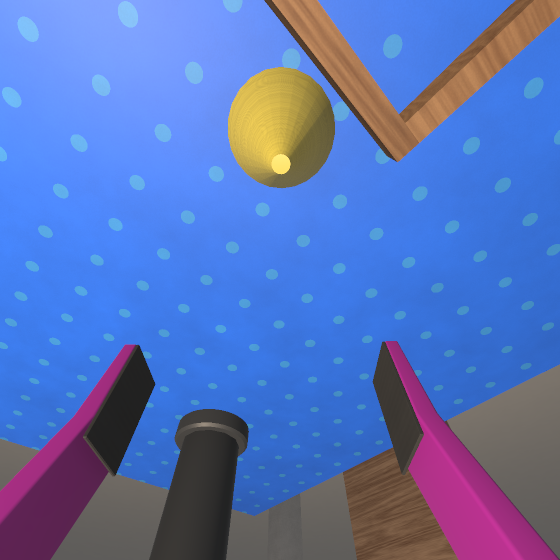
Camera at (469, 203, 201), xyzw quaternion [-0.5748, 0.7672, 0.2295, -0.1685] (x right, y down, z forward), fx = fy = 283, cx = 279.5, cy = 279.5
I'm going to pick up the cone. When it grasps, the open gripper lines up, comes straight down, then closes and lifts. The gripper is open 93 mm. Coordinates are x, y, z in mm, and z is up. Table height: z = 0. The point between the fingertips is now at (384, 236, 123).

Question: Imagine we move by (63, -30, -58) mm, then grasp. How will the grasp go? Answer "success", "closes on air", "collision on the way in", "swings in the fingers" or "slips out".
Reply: success

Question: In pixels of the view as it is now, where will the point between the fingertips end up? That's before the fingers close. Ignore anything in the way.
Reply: (288, 156)

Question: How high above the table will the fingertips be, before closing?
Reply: 65 mm
